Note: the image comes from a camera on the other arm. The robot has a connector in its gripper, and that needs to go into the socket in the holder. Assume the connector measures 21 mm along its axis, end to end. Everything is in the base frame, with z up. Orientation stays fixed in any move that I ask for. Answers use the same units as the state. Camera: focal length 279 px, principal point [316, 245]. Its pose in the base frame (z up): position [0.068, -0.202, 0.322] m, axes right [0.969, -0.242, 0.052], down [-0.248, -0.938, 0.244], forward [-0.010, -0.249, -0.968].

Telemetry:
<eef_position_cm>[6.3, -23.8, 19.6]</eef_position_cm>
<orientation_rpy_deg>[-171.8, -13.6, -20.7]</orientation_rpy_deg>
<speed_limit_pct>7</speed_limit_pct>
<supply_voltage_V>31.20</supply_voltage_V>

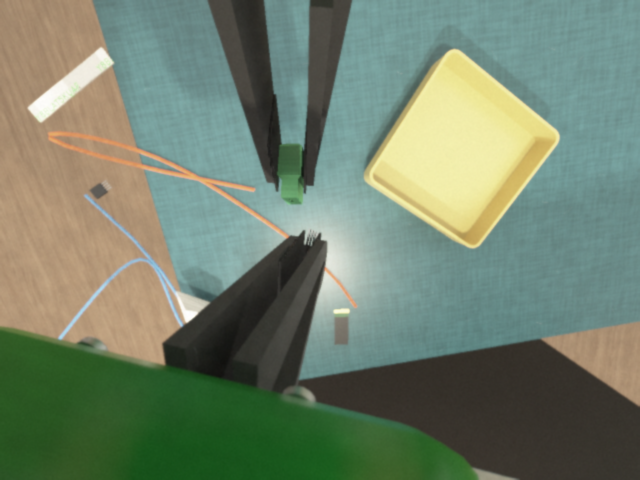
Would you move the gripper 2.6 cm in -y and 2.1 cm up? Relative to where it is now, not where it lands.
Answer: [0.0, -2.6, 2.1]
